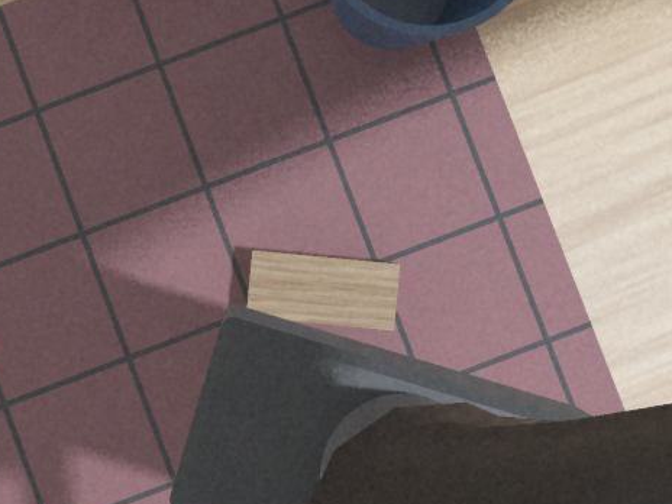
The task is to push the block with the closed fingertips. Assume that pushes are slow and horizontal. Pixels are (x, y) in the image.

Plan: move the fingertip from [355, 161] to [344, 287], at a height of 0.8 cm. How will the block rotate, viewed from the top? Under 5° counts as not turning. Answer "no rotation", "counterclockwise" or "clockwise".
clockwise

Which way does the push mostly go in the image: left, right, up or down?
down
